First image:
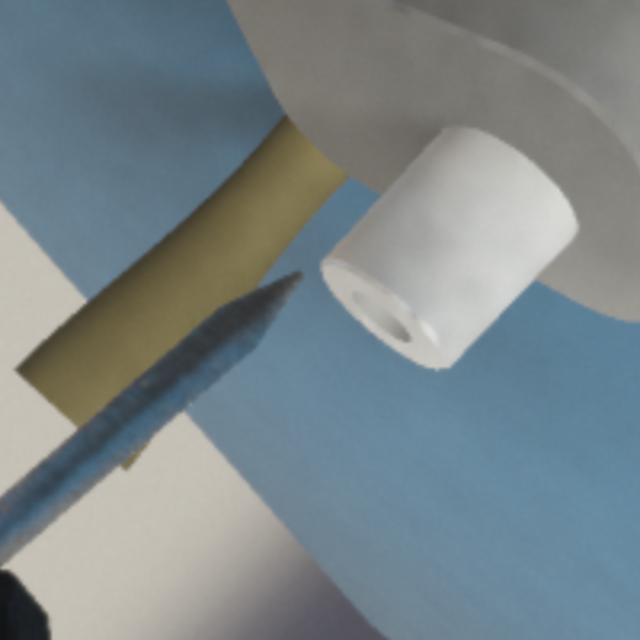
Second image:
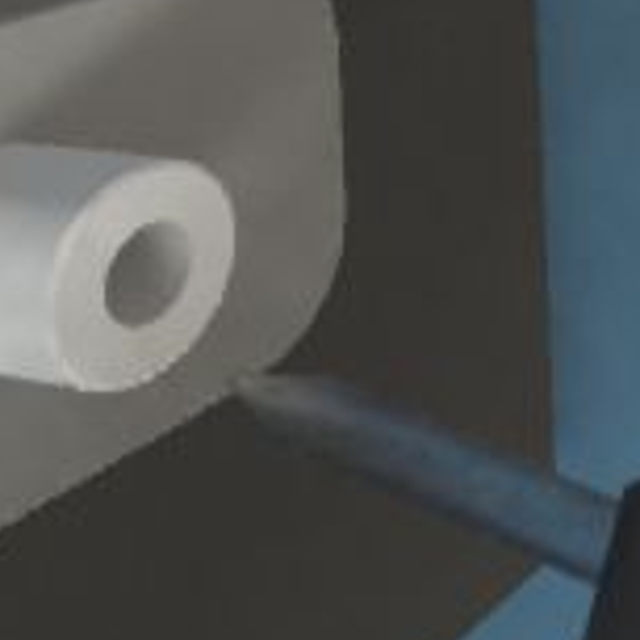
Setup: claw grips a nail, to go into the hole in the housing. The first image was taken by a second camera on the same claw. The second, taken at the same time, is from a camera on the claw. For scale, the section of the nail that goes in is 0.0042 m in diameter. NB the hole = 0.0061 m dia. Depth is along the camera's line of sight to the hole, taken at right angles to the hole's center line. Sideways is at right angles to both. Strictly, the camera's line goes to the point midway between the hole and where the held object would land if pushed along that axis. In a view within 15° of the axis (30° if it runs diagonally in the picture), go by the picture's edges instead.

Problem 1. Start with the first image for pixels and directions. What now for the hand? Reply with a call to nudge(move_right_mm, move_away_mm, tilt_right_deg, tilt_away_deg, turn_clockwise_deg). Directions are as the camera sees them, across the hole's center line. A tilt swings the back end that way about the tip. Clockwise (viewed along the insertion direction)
nudge(7.0, 4.7, 6, 10, 0)
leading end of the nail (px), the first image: (300, 273)
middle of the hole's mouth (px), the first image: (381, 317)
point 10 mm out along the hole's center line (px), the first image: (292, 412)
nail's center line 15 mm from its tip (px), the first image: (152, 400)
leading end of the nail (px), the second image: (230, 378)
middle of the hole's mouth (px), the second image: (149, 273)
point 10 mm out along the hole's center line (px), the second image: (274, 290)
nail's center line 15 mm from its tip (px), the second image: (419, 460)
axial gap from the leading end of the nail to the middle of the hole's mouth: 2 mm
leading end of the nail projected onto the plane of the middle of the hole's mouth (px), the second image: (201, 373)
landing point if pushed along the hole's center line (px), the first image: (323, 248)
